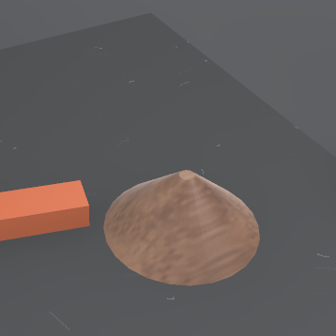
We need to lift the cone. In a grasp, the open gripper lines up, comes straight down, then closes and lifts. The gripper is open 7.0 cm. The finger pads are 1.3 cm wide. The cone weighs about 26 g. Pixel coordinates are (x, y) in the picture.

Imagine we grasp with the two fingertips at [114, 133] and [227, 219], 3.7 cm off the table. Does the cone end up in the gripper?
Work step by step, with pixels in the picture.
Way in: clear.
Between the pads: nothing. They close 0.8 cm short of it.
Answer: No.
